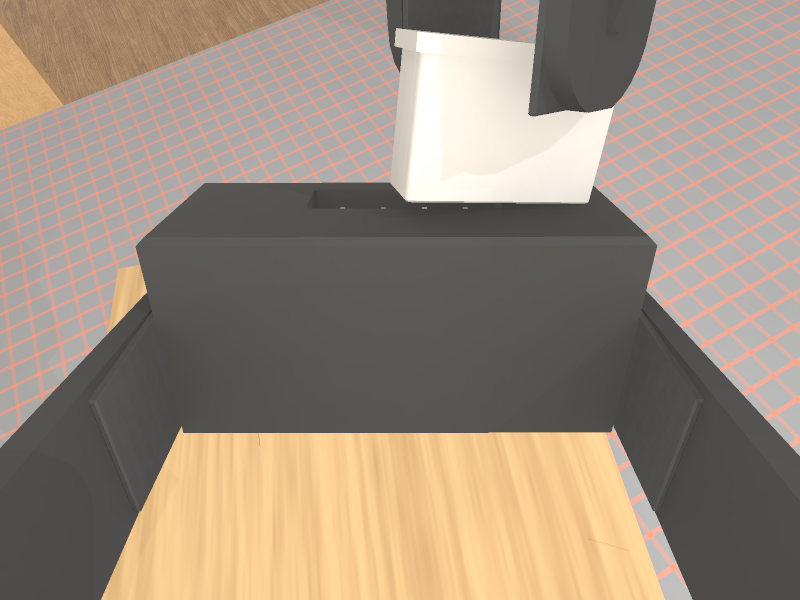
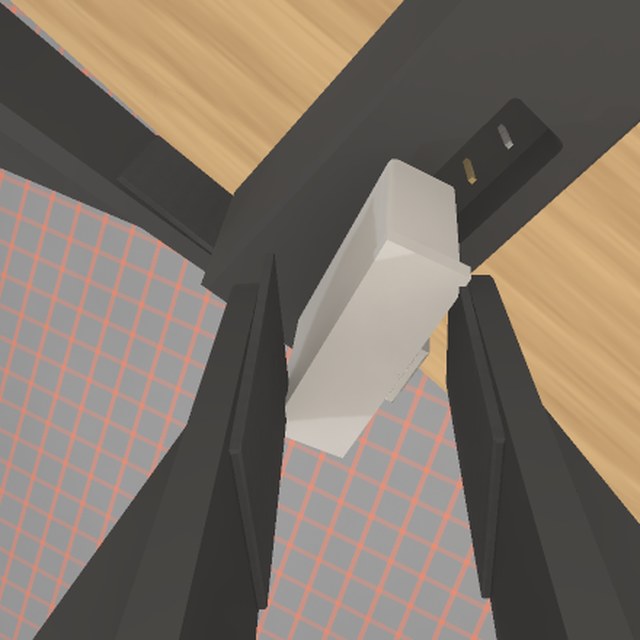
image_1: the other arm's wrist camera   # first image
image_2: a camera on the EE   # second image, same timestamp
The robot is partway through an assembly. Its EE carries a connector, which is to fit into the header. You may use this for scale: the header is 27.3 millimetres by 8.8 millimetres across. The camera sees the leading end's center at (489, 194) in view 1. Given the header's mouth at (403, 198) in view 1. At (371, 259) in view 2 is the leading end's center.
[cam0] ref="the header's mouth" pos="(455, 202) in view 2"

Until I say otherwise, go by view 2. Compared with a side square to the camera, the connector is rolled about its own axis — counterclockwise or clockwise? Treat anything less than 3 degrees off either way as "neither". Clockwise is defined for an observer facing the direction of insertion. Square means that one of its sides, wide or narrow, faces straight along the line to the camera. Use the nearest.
Clockwise
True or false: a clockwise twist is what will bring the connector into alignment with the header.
True
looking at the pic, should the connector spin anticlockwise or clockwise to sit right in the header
clockwise
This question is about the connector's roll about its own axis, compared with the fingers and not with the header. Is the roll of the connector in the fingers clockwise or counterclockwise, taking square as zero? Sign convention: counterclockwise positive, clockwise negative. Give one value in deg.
-28
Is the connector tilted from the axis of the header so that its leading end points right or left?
Right
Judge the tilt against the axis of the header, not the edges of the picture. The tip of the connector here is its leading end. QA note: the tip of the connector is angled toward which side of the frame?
Right
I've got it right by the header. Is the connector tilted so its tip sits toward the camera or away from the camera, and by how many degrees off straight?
Tip toward the camera, 4°
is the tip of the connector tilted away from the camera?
no
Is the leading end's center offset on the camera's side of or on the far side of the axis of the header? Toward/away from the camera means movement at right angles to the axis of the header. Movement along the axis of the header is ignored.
Far side
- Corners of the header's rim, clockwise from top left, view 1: (314, 189), (493, 189), (503, 208), (305, 208)
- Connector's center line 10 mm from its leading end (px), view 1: (503, 119)
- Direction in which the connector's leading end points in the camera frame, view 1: [-0.10, 0.88, 0.46]
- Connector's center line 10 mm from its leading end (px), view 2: (367, 307)
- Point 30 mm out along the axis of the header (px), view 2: (488, 343)
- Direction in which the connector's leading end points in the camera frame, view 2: [0.03, -0.60, 0.80]
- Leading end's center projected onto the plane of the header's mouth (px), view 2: (371, 253)
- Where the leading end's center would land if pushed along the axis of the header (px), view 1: (489, 204)
